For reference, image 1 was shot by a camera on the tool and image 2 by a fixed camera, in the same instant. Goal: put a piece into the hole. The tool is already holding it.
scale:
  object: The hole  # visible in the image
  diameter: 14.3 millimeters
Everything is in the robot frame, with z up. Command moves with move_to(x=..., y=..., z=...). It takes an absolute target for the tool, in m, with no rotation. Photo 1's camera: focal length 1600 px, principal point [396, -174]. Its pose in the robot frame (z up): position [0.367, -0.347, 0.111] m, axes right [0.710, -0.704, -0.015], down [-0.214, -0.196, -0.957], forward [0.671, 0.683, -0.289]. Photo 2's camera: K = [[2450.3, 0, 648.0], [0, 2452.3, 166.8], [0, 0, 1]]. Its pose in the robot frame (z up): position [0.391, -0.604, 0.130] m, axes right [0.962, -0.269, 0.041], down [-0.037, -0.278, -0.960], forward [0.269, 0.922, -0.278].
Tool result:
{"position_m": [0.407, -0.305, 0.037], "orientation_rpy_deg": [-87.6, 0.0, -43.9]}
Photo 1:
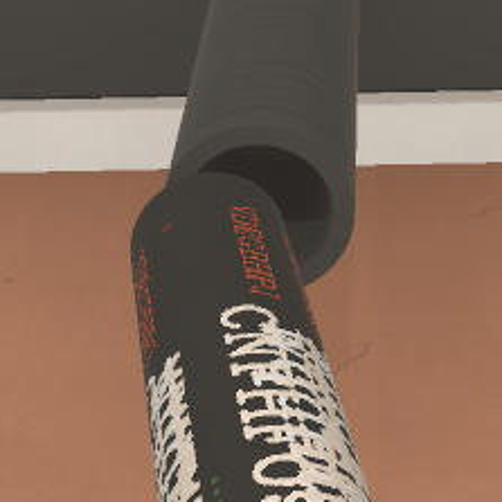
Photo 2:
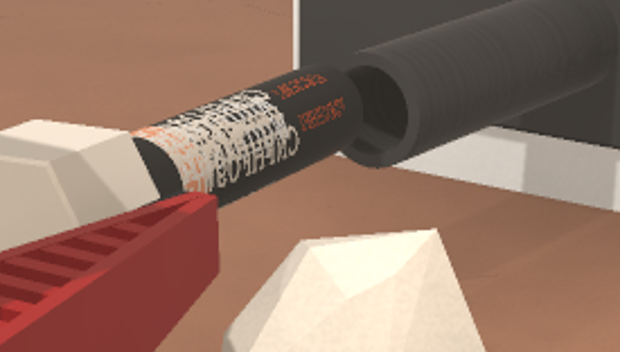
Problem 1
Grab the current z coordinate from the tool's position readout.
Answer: 0.037 m
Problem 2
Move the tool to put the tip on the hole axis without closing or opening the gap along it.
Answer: move_to(x=0.410, y=-0.308, z=0.036)
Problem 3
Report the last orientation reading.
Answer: [-87.6, 0.0, -43.9]
